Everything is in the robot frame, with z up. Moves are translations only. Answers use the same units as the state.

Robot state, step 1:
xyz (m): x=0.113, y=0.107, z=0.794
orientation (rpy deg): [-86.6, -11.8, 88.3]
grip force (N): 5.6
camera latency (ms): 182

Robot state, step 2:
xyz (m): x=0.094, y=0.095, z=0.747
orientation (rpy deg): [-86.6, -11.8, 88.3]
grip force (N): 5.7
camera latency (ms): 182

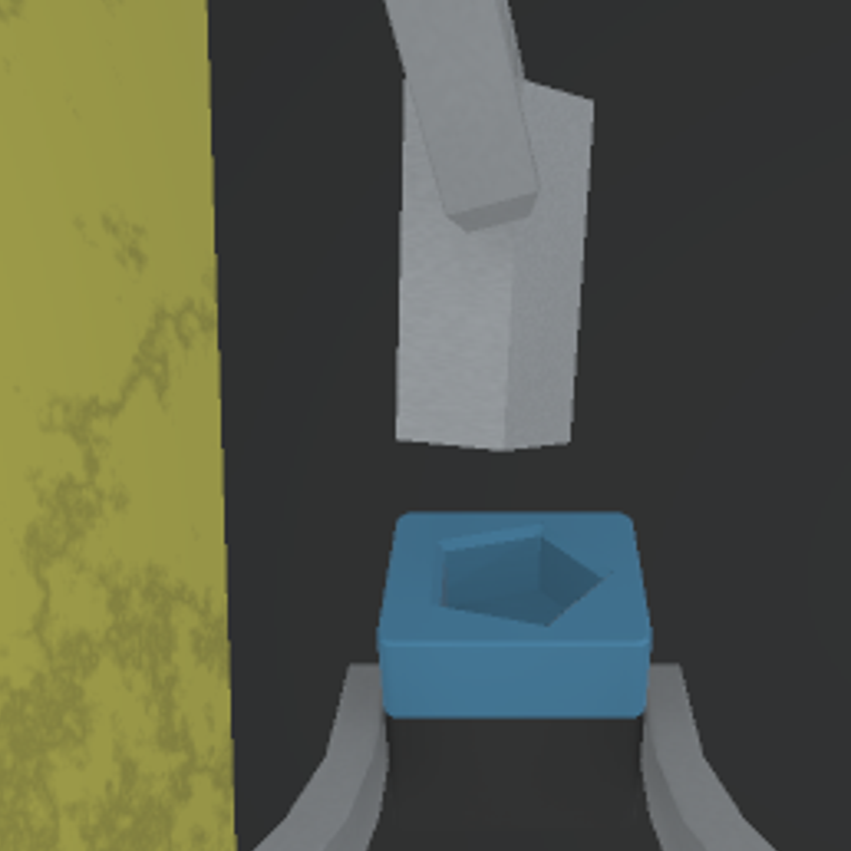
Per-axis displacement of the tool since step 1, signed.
x=-0.019, y=-0.012, z=-0.047

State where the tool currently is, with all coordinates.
x=0.094, y=0.095, z=0.747

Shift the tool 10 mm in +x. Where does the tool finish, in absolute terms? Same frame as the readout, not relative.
x=0.104, y=0.095, z=0.747

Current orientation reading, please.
[-86.6, -11.8, 88.3]
